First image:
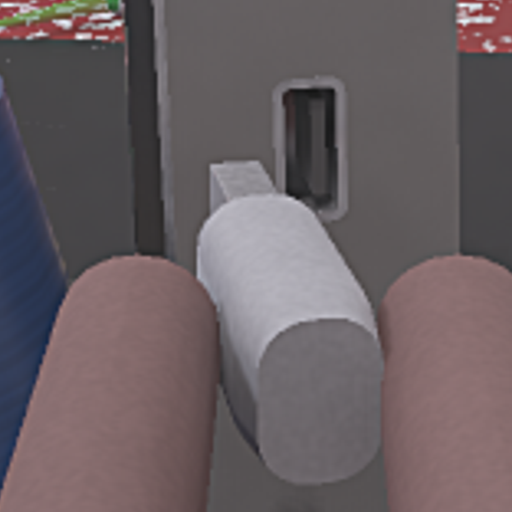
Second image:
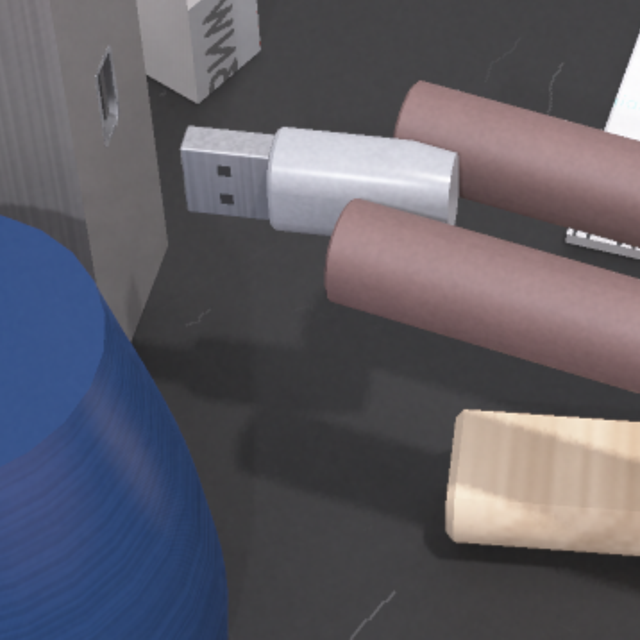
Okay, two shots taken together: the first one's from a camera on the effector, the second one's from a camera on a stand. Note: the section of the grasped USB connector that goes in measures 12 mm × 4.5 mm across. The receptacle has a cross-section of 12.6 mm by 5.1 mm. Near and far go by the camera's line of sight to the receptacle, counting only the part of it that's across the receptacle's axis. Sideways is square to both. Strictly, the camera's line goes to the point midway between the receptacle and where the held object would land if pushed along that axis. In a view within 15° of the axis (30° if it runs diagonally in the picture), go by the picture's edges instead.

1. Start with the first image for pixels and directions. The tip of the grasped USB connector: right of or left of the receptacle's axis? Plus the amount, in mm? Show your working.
Tip at [235, 226], receptacle at [310, 150]
Gap along the axis ≈ 13.5 mm
Pushed straight in, it lands at [219, 177]
Its miss has a component of 94.6 px left
Scale that way ≈ 10.44 px/mm
Offset = 94.6 / 10.44 = 9.1 mm
So: 9.1 mm left
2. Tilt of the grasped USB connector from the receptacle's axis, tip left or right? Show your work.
Tip at [235, 226]
30 mm back along its center line: [304, 367]
If it were straight, that would be at [283, 373]
The difference has a component of 21.0 px right
At about 14.05 px/mm, that's 21.0 / 14.05 = 1.5 mm
Its back end leans asin(1.5 / 30) = 3° that way, so its tip points left
So: left
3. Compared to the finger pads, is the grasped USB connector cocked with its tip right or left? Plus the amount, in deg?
11 deg left
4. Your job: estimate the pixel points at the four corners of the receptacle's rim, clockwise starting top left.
[282, 89], [335, 85], [338, 210], [286, 215]
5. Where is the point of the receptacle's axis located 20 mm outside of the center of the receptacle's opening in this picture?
[347, 223]
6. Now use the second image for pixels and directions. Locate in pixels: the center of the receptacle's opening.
[107, 96]
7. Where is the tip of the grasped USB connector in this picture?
[187, 168]
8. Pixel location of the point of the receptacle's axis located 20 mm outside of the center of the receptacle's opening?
[251, 118]
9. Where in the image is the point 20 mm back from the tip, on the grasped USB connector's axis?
[335, 184]
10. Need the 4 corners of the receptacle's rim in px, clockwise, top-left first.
[108, 50], [118, 116], [107, 142], [97, 76]
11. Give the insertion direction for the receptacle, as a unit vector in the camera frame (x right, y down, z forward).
[-0.98, -0.14, 0.13]
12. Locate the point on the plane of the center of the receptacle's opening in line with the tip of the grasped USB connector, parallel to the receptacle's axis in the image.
[89, 153]
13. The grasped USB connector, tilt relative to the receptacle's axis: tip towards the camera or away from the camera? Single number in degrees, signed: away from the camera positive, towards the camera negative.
-1
